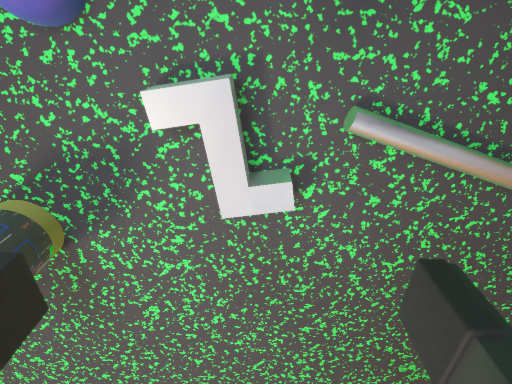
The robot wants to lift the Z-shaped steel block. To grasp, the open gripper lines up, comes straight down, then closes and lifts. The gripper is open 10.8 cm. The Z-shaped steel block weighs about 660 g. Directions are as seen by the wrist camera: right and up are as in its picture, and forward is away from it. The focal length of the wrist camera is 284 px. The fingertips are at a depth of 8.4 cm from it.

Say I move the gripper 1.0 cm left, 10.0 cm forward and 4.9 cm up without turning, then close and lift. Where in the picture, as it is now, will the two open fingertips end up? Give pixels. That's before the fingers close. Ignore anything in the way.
(140, 158) and (308, 160)

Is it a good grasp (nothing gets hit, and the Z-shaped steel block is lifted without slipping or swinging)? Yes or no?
No
